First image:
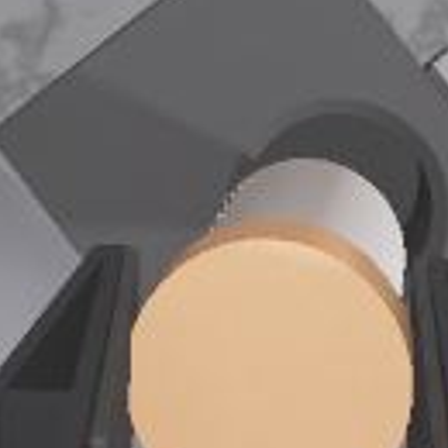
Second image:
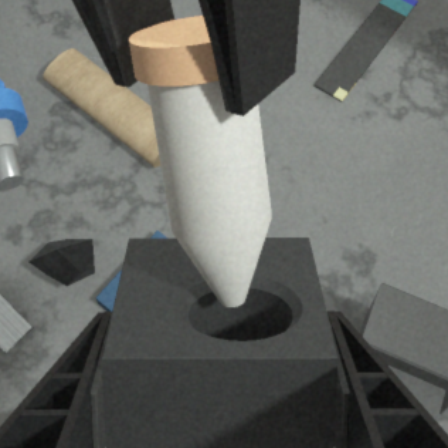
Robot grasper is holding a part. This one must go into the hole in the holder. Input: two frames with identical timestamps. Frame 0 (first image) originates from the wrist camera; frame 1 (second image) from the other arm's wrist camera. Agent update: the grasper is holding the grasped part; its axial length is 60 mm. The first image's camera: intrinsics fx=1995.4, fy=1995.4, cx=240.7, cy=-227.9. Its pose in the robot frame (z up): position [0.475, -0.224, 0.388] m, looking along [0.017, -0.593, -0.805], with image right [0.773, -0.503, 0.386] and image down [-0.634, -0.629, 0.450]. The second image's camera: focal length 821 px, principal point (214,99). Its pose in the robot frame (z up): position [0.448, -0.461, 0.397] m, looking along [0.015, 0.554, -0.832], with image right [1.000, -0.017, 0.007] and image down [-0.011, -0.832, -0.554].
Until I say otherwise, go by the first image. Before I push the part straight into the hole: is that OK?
Not yet. Swing the part's back end 5° right and 5° up in the image, pivoting on its leading end. Shift the part 0.2 cm right. Then push it straight in.
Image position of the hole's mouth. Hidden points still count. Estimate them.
(338,211)
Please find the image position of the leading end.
(320,211)
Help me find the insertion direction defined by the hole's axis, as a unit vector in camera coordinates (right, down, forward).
[0.02, 0.05, 1.00]
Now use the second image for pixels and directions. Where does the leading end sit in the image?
(232,300)
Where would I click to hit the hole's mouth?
(240,305)
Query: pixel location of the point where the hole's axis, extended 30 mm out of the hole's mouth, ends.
(241,174)
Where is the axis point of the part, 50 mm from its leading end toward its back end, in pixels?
(200,77)
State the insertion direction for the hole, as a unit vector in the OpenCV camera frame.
[0.01, 0.96, 0.29]
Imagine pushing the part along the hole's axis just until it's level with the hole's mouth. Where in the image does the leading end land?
(232,302)
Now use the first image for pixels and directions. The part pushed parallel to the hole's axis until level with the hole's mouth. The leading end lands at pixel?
(320,210)
